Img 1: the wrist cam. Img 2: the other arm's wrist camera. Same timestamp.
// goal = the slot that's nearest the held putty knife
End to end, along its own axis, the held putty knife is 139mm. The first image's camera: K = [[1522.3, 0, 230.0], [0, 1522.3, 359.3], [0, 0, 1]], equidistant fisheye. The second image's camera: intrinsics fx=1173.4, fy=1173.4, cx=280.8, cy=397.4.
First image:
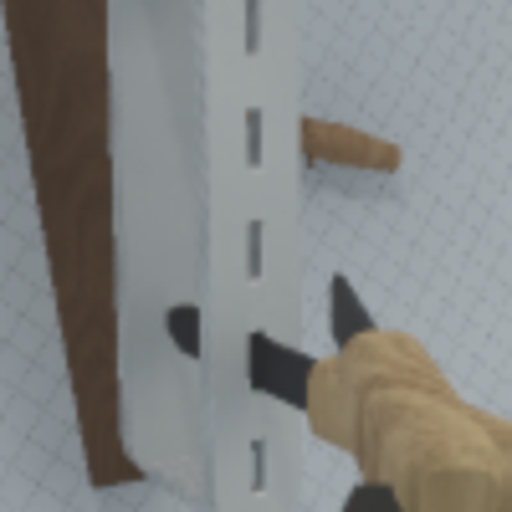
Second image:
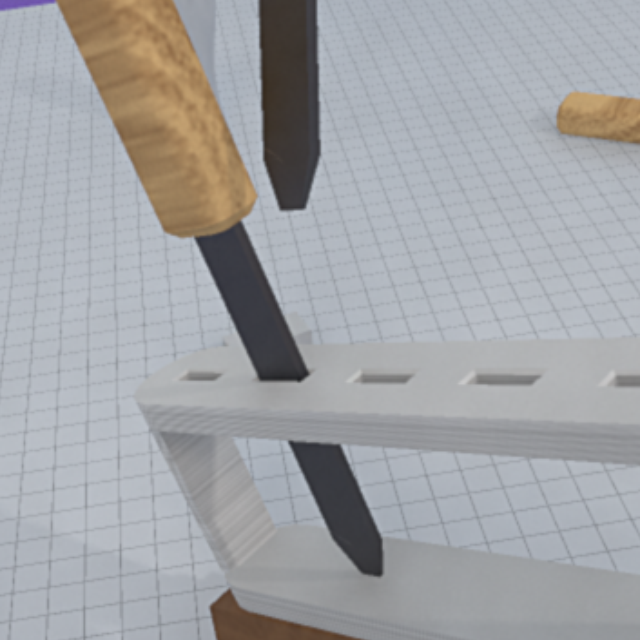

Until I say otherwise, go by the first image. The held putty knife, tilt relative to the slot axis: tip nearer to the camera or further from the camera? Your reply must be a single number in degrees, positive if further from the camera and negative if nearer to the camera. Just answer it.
26
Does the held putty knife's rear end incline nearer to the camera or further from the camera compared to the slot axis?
nearer
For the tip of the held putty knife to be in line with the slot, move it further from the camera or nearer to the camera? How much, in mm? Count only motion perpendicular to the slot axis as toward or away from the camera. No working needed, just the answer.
nearer, 1.9 mm
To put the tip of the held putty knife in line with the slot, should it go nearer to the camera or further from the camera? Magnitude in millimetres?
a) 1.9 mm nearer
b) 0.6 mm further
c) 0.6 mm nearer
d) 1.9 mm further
a
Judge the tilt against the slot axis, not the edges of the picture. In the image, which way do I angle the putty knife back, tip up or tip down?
Tip down
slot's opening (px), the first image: (256, 252)
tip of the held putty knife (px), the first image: (333, 296)
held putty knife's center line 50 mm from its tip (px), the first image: (362, 350)
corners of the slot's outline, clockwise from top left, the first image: (249, 224), (263, 222), (263, 279), (250, 281)
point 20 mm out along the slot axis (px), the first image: (305, 268)
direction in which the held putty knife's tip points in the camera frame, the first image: [-0.03, -0.22, 0.98]
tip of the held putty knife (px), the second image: (292, 210)
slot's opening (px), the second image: (381, 376)
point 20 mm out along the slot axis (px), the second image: (335, 264)
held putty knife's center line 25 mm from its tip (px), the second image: (288, 42)
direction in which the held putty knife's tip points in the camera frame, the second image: [0.03, 0.99, 0.11]
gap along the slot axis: 29.8 mm
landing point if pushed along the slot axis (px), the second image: (363, 377)
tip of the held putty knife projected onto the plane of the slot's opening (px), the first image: (258, 270)
